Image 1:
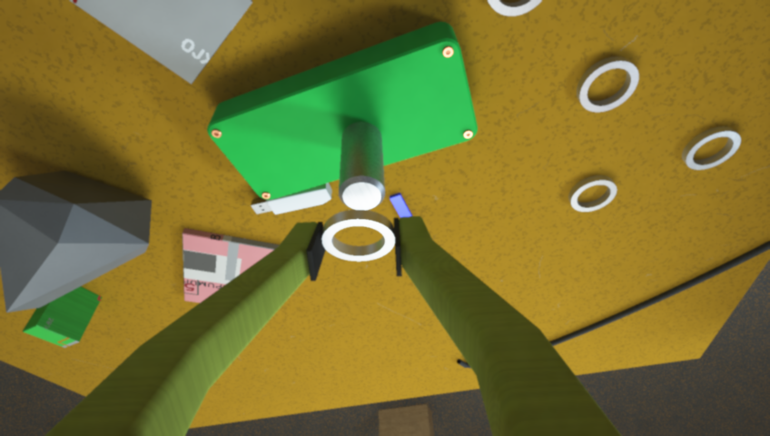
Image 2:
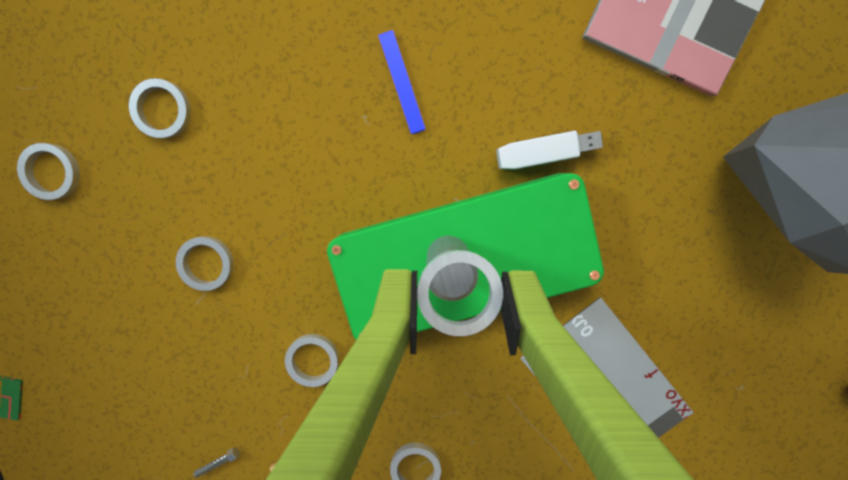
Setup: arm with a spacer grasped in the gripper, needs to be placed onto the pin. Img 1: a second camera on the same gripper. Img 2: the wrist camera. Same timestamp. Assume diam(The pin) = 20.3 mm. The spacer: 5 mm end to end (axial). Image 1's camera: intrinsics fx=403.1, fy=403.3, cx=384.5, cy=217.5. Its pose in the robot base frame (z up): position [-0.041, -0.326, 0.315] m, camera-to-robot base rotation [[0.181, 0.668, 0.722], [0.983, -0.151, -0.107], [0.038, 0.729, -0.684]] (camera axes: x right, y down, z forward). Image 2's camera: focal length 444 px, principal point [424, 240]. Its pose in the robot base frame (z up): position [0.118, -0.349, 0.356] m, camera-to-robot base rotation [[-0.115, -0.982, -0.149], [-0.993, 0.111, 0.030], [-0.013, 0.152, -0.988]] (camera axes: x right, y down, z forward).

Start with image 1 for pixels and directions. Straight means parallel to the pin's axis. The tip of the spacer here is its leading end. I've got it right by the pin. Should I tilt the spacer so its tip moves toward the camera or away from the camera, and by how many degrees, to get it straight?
Tip away from the camera, 5°

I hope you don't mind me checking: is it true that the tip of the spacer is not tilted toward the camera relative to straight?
No

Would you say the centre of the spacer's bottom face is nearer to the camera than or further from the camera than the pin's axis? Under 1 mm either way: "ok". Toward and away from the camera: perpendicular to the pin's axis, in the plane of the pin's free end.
ok
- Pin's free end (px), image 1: [361, 196]
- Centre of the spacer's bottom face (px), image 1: [358, 231]
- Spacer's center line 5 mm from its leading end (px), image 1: [358, 241]
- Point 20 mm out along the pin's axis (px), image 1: [361, 231]
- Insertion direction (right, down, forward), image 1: [-0.04, -0.73, 0.68]
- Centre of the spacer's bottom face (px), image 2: [458, 291]
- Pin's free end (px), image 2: [452, 277]
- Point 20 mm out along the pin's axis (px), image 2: [455, 290]
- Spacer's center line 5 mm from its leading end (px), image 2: [460, 293]
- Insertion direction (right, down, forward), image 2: [0.01, -0.15, 0.99]
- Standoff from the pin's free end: 19.9 mm
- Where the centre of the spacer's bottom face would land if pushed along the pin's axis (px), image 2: [455, 277]
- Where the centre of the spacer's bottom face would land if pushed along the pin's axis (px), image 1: [359, 196]
